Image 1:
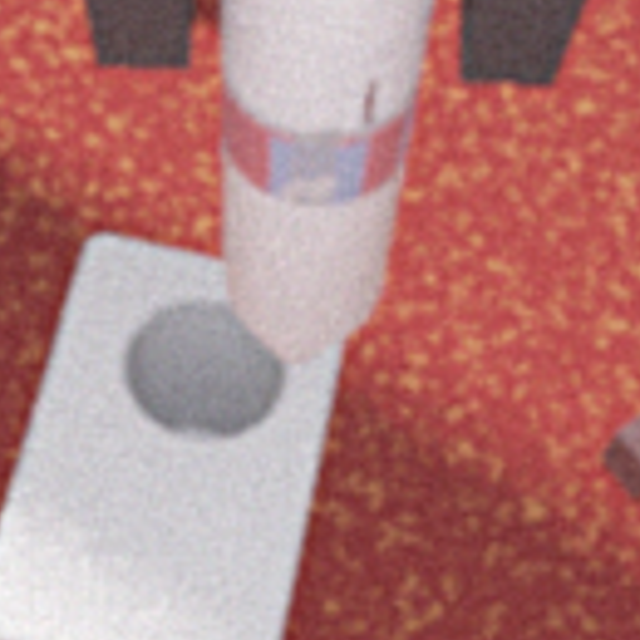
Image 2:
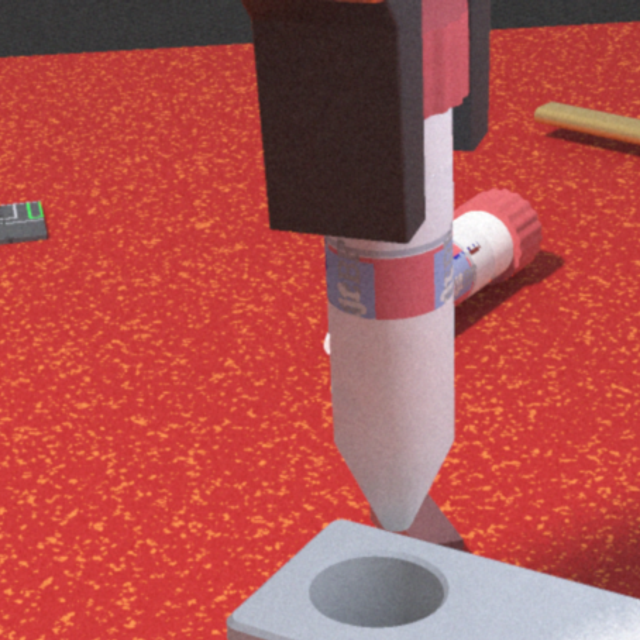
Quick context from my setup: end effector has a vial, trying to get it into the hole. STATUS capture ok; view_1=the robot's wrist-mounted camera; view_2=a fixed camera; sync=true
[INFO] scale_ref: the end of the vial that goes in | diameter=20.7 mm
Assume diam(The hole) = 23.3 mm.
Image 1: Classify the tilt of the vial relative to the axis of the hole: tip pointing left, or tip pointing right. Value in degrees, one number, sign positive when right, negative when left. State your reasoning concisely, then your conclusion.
Tip at (296, 349)
50 mm back along its center line: (317, 110)
If it were straight, that would be at (351, 110)
The difference has a component of 33.5 px left
At about 9.21 px/mm, that's 33.5 / 9.21 = 3.6 mm
Its top leans asin(3.6 / 50) = 4° that way, so its tip points right
So: 4

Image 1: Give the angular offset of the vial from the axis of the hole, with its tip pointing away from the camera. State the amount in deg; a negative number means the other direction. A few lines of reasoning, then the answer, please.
If it were straight, the vial would be seen about 32° from end-on
It's seen about 31° from end-on
Its top leans 32 - 31 = 1° towards the camera, so its tip points away from the camera
So: 1

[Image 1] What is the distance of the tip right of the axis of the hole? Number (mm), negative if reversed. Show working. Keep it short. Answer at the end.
Tip at (296, 349), hole at (205, 364)
Gap along the axis ≈ 5.8 mm
Pushed straight in, it lands at (291, 369)
Its miss has a component of 86.1 px right
Scale that way ≈ 6.91 px/mm
Offset = 86.1 / 6.91 = 12.5 mm
So: 12.5
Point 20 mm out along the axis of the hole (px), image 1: (214, 287)
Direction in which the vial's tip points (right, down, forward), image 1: [-0.01, 0.35, 0.94]
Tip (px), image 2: (396, 523)
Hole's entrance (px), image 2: (375, 587)
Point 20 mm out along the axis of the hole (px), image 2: (374, 487)
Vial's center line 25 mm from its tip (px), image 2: (392, 403)
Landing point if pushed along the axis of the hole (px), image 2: (396, 551)

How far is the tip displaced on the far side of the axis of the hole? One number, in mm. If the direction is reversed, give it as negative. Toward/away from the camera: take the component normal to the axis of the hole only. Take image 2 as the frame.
12.0

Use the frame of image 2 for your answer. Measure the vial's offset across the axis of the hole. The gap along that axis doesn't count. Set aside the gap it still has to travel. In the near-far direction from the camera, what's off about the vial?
It's too far from the camera.

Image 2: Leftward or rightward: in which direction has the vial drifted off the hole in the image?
Rightward

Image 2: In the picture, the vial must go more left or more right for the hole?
More left
